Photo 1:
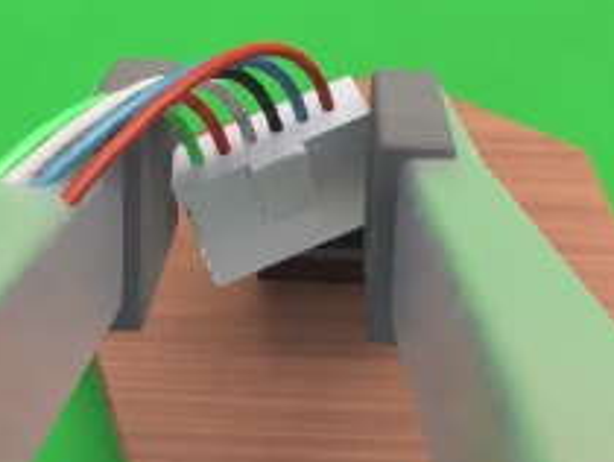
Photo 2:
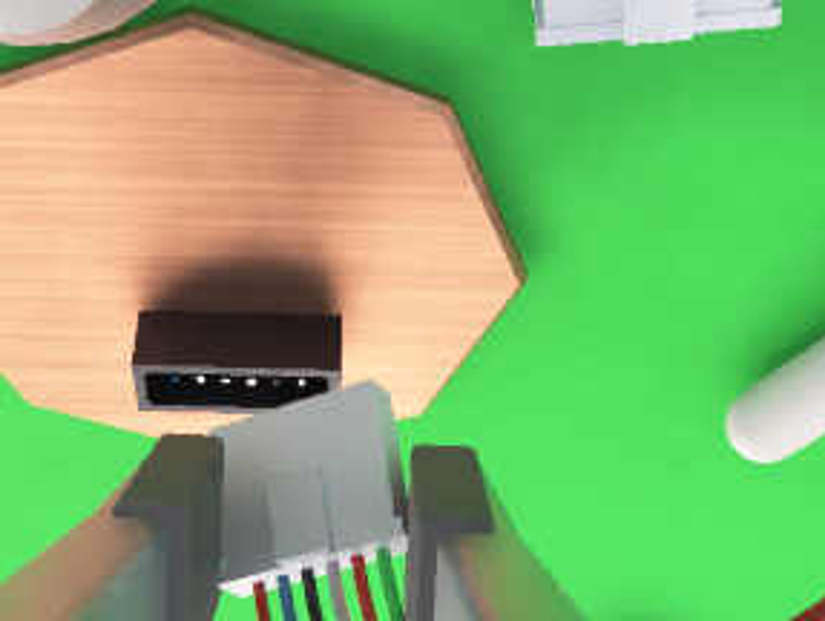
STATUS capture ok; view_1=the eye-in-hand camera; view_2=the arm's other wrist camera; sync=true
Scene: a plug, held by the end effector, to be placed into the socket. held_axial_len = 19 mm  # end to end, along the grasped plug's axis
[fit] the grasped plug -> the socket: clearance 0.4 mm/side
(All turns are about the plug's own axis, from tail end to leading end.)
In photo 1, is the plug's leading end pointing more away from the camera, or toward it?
away
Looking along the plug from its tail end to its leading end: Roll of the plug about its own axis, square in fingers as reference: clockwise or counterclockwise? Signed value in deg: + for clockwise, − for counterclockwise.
-24
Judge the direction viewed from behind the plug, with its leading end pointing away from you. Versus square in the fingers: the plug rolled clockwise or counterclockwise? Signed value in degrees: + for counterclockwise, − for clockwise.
24
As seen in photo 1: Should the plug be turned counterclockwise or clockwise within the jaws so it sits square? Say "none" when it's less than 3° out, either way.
clockwise
